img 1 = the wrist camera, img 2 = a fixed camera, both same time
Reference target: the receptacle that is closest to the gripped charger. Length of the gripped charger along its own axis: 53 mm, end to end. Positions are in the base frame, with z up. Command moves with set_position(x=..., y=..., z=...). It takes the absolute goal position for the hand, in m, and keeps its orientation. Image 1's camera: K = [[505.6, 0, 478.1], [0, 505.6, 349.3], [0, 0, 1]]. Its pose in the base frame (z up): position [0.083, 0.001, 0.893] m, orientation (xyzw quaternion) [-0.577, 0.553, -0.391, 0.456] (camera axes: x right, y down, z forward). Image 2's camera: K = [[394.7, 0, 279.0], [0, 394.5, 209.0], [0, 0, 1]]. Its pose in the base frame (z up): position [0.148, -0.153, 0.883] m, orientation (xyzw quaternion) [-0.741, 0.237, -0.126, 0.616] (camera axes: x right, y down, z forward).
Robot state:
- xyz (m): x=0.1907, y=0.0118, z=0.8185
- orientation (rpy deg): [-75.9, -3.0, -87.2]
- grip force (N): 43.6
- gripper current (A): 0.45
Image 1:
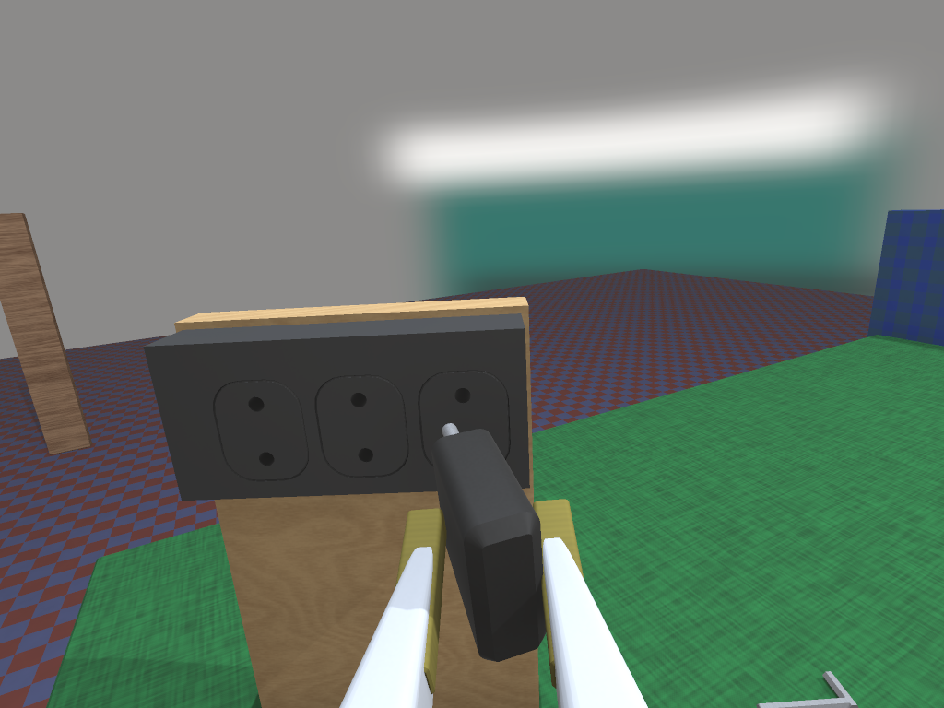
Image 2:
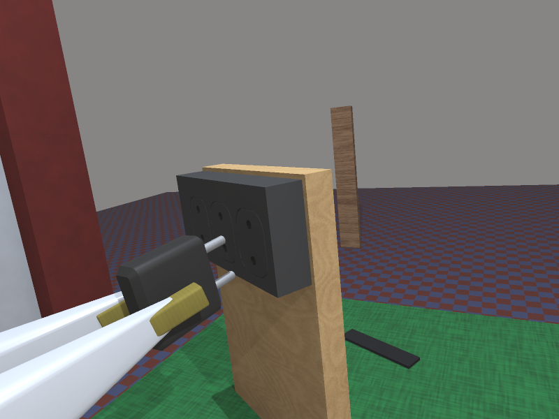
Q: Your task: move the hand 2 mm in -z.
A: set_position(x=0.1907, y=0.0118, z=0.8165)

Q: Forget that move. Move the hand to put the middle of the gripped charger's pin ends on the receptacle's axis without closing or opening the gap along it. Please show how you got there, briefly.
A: Now at x=0.1907, y=0.0118, z=0.8185
Move by x=0.0002, y=-0.0032, z=0.0049
x: 0.1907 + 0.0002 = 0.1909
y: 0.0118 - 0.0032 = 0.0086
z: 0.8185 + 0.0049 = 0.8234
Answer: set_position(x=0.1909, y=0.0086, z=0.8234)
